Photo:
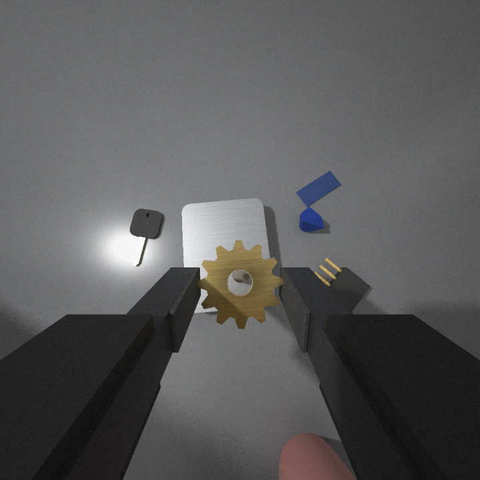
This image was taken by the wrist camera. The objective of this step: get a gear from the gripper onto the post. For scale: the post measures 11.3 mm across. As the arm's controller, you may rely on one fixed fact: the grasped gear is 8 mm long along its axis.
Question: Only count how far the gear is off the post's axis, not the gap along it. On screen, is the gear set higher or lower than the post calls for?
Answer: lower

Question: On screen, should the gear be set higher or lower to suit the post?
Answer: higher
